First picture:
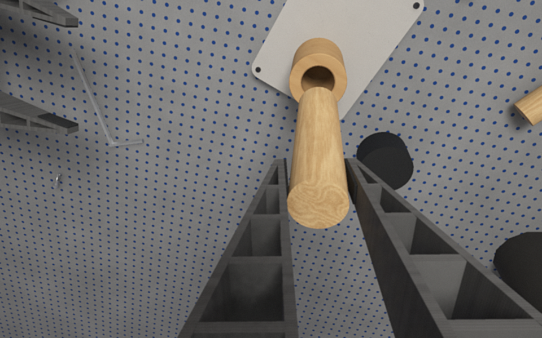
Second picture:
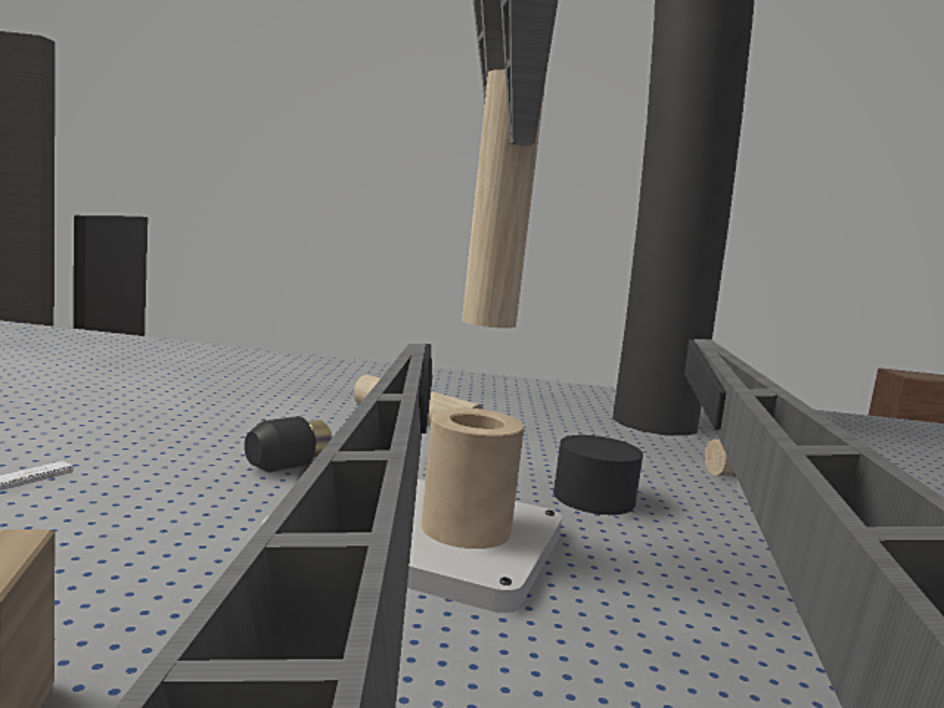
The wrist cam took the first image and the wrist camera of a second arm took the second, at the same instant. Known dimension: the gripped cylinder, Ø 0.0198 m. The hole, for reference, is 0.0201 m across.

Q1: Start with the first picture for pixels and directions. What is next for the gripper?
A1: It's lined up and straight, so guide it straight in.
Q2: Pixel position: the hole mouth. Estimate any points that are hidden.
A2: (317, 82)
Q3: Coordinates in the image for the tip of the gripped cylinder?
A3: (317, 105)
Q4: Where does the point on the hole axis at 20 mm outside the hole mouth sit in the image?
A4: (317, 94)
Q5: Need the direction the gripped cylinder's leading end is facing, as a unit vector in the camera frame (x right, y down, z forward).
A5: [0.11, -0.51, 0.86]
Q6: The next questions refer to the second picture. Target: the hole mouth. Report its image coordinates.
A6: (478, 420)
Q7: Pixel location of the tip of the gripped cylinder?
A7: (489, 323)
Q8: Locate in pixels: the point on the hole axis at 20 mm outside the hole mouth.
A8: (484, 367)
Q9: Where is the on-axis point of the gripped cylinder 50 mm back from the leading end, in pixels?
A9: (505, 182)
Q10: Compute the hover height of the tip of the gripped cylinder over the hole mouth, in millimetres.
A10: 36.6 mm
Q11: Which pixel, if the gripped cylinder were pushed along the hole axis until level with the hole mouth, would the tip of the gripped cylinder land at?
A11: (478, 420)
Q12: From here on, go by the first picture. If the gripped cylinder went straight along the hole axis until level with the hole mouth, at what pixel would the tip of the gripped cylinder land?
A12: (317, 82)
